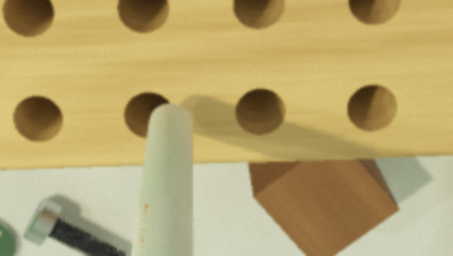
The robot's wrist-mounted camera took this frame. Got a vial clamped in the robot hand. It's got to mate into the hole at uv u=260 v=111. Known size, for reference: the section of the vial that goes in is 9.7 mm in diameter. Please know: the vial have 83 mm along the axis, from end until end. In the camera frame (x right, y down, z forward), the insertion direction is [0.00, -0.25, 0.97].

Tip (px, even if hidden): x=171, y=122
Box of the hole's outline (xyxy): [235, 88, 285, 135]
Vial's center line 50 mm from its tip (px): x=163, y=249
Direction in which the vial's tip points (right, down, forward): [0.01, -0.26, 0.97]
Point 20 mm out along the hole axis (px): x=268, y=149
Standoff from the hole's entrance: 9 mm
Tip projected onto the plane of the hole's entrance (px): x=172, y=106
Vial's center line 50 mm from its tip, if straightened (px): x=164, y=248
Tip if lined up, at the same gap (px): x=264, y=128

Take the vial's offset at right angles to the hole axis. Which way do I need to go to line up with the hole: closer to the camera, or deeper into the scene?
Deeper into the scene.

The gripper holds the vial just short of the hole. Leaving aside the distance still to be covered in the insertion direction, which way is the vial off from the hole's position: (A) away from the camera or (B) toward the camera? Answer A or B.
B
